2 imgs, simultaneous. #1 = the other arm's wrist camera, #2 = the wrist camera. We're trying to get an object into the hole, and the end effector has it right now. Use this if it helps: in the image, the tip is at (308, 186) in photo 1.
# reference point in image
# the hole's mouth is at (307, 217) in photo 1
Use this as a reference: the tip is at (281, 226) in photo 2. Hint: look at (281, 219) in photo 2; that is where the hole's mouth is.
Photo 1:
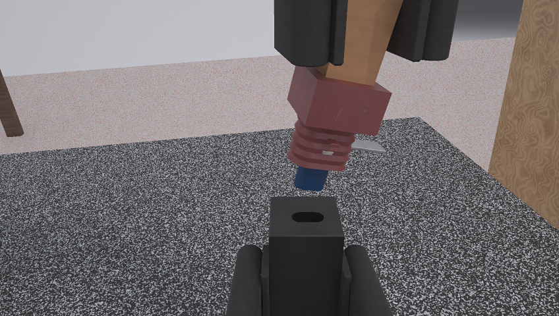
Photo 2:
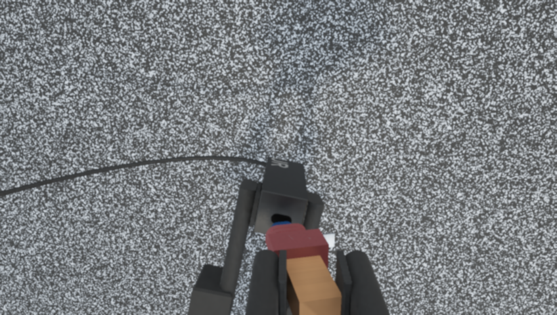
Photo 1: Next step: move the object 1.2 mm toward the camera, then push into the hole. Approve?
Not yet. Tilt the object's tail end 13 degrees left, pivoting on its tip. Roll it 12 degrees clockwise, as seen from its tail end. Then make that move, and push it straight in.
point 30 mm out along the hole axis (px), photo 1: (311, 108)
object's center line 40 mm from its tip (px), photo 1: (356, 27)
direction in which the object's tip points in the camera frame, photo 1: [-0.23, 0.88, 0.41]
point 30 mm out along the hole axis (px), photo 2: (279, 259)
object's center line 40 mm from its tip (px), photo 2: (311, 293)
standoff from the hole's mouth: 8.6 mm
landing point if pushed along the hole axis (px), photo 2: (281, 217)
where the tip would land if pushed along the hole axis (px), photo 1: (307, 214)
